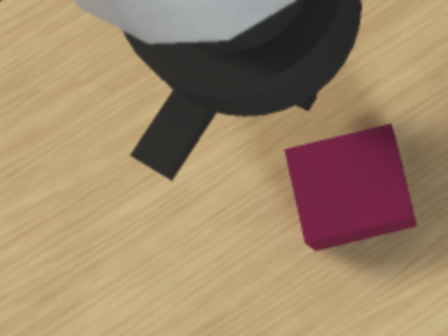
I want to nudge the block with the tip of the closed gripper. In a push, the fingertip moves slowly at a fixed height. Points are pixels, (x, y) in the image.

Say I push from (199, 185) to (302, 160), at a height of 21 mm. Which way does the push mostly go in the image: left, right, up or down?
right

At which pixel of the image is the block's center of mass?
(352, 189)

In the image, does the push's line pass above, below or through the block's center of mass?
Above it

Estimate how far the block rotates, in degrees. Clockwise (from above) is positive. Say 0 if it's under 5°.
13
